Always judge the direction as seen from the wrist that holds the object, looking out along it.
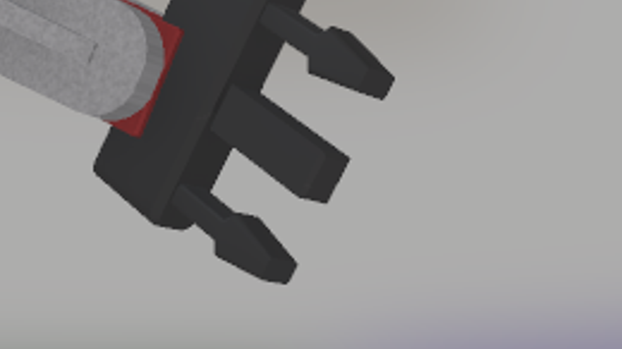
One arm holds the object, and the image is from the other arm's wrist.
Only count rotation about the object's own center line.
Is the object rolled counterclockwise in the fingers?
no
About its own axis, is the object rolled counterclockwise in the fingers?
no
